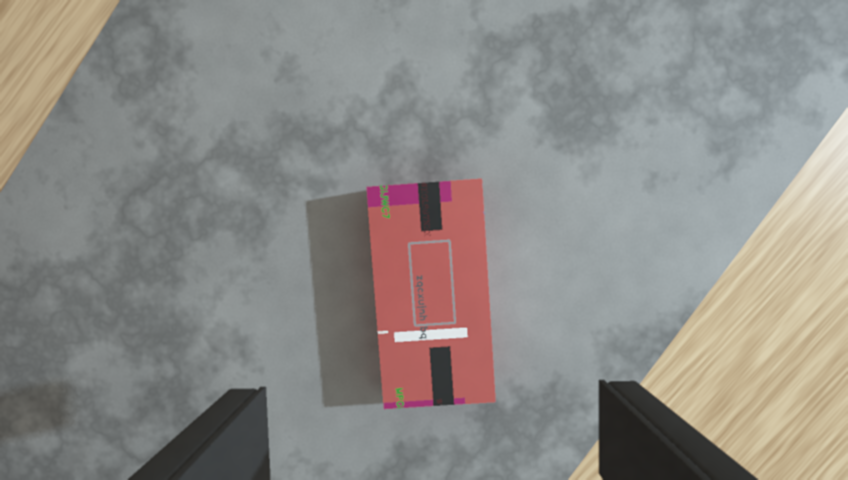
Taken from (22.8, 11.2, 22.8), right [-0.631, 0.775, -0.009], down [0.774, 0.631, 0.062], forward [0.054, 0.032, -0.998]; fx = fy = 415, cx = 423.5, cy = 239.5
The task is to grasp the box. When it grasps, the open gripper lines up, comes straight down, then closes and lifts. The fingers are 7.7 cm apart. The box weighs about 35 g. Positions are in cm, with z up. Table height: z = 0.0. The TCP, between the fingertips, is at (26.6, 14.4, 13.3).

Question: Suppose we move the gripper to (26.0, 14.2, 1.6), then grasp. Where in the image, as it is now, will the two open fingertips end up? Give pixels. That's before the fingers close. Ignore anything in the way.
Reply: (359, 301) and (508, 298)

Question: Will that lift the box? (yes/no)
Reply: yes
